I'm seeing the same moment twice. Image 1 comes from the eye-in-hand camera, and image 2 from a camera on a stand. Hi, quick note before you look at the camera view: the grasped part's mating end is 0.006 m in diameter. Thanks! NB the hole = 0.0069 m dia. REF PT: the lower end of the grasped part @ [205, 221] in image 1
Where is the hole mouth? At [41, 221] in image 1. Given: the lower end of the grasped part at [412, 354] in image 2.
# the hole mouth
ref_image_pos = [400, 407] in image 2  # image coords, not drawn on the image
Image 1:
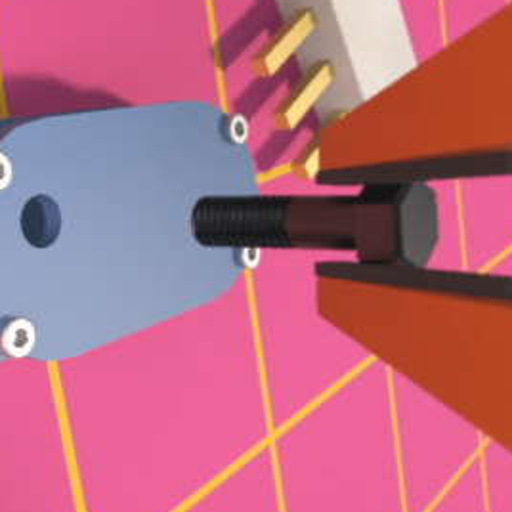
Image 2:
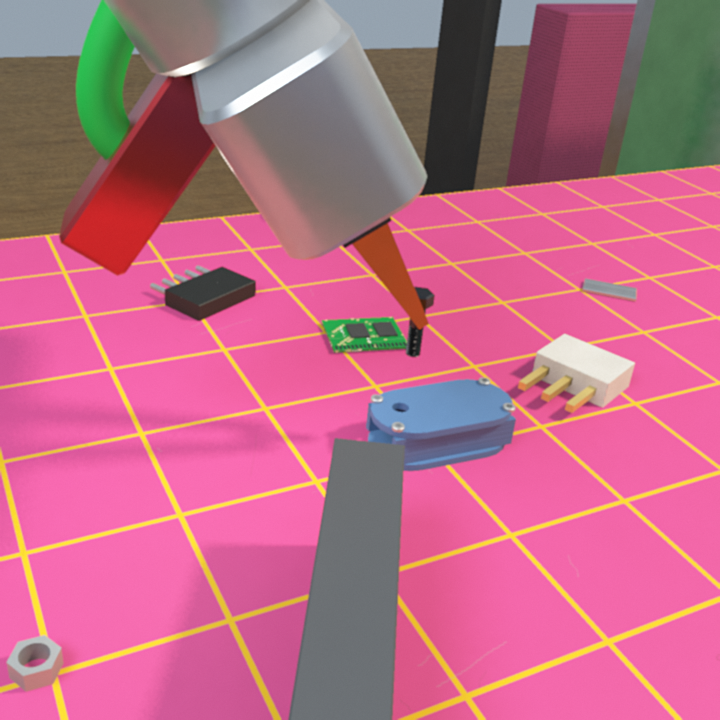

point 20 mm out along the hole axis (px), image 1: [161, 222]
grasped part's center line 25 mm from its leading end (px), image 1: [405, 223]
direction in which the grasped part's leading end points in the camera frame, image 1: [-0.82, -0.02, 0.57]
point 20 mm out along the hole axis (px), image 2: [405, 364]
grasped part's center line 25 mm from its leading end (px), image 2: [420, 295]
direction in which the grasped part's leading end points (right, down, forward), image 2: [-0.07, 0.86, 0.51]
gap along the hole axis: 24.4 mm
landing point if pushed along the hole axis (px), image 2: [406, 406]
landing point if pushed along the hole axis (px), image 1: [55, 219]

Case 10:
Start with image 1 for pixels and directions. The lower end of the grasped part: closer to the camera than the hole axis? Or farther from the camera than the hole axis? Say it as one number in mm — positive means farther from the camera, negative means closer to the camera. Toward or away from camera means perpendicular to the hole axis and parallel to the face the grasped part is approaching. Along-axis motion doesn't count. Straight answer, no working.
2.4

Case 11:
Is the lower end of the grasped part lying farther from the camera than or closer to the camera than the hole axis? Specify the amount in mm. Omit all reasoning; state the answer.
farther, 2.4 mm

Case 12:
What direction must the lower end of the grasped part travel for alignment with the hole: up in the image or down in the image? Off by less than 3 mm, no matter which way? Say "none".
none

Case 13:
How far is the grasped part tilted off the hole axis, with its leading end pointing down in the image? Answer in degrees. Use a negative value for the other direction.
0

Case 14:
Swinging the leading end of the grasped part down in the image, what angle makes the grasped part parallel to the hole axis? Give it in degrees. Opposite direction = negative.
0
